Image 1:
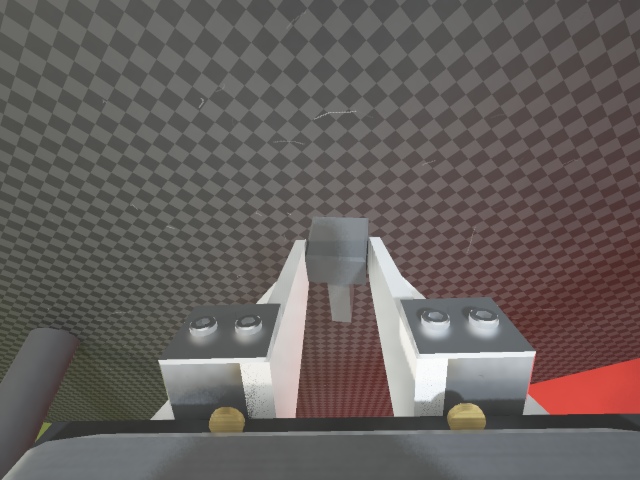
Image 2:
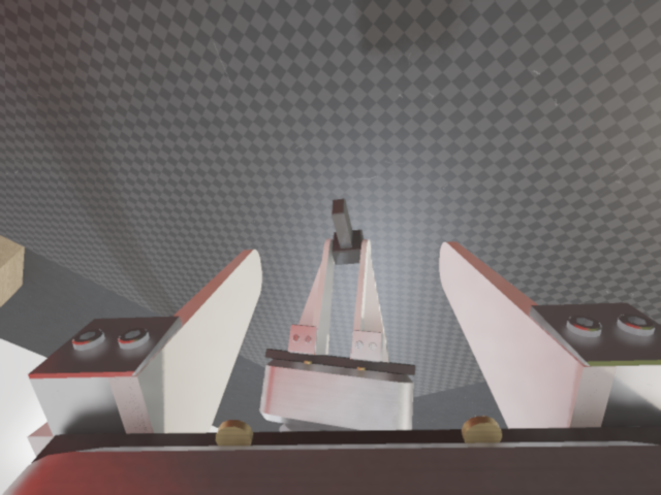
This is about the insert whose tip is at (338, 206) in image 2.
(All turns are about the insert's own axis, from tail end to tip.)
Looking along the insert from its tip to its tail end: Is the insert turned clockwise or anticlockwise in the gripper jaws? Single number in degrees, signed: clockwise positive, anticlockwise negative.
-8
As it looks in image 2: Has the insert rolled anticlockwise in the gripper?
yes
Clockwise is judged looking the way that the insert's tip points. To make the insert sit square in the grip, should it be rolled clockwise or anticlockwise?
anticlockwise
